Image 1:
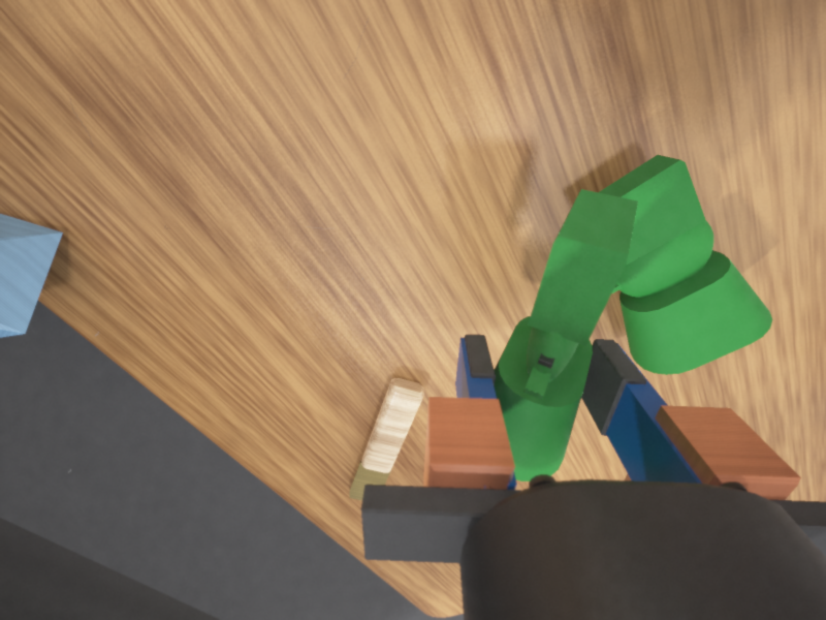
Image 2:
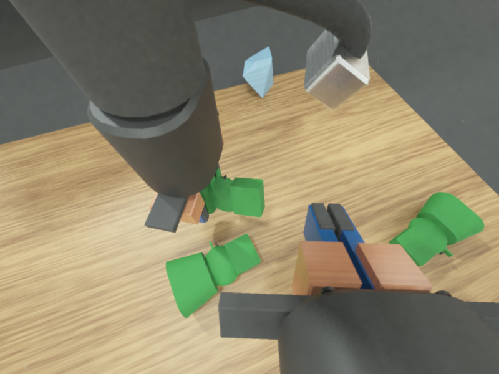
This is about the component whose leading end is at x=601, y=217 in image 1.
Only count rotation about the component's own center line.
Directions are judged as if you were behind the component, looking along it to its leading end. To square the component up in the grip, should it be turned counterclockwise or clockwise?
Clockwise

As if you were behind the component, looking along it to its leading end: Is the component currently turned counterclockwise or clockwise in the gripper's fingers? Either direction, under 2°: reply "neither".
Counterclockwise
